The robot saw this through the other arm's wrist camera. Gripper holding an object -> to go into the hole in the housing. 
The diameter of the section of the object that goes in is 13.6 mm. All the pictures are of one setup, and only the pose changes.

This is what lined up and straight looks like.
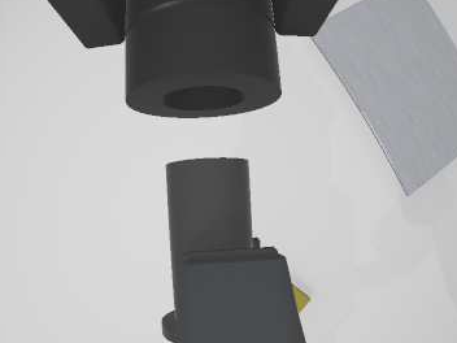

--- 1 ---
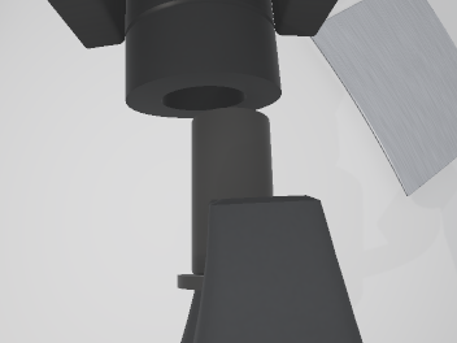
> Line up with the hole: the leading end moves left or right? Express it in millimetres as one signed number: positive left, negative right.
4.4
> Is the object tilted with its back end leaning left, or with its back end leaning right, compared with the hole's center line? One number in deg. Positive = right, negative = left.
-2
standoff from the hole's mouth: 3.8 mm

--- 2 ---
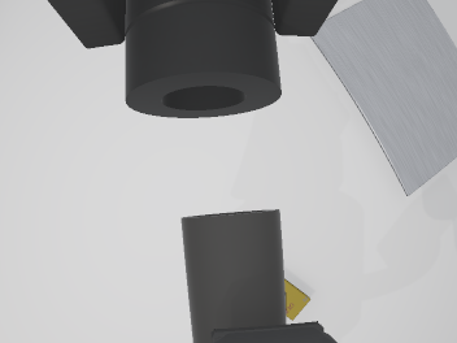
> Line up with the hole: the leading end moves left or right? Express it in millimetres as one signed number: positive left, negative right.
3.1
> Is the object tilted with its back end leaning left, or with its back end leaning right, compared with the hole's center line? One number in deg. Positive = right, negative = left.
2
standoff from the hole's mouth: 19.1 mm

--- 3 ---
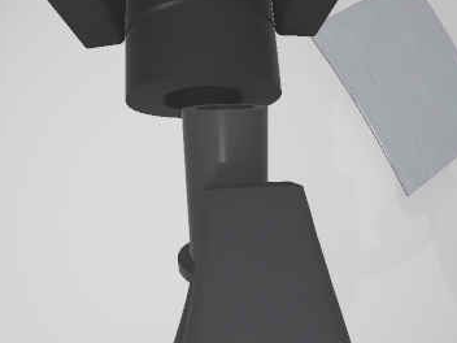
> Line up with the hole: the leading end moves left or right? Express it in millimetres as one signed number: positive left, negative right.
3.4
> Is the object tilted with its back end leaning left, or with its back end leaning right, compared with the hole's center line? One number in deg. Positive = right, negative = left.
-1
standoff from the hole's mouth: 2.5 mm

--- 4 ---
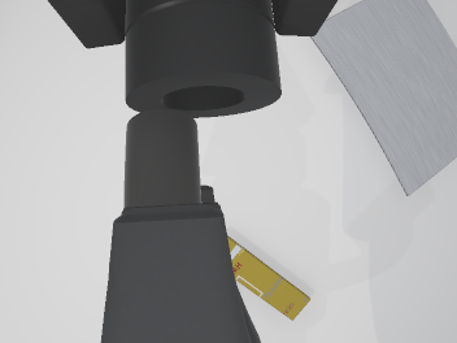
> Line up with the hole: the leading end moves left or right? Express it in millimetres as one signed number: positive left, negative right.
-7.7
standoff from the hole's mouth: 2.7 mm

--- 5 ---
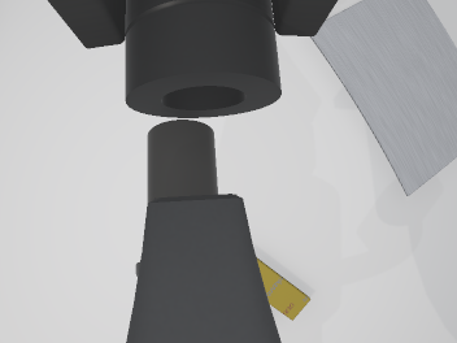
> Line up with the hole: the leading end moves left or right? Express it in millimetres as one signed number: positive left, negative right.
-4.5
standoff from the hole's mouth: 3.4 mm

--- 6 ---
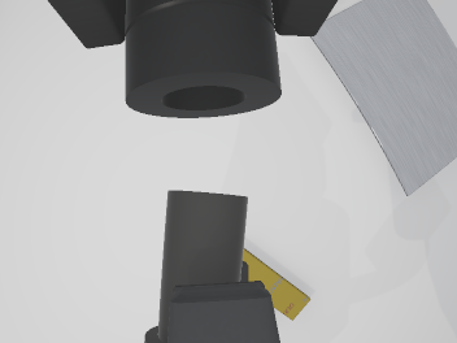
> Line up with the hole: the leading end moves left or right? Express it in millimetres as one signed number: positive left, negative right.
-0.1
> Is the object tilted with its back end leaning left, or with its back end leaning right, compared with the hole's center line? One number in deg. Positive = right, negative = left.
-8
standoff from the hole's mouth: 15.9 mm

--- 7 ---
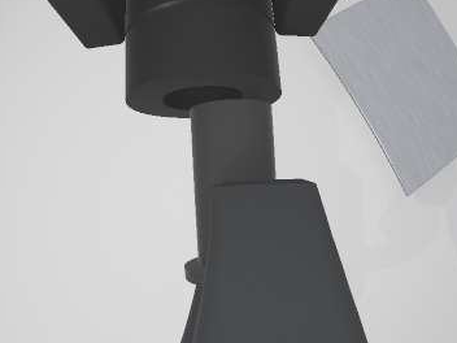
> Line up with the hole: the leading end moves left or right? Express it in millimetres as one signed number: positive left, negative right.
4.5
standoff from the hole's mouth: 1.9 mm
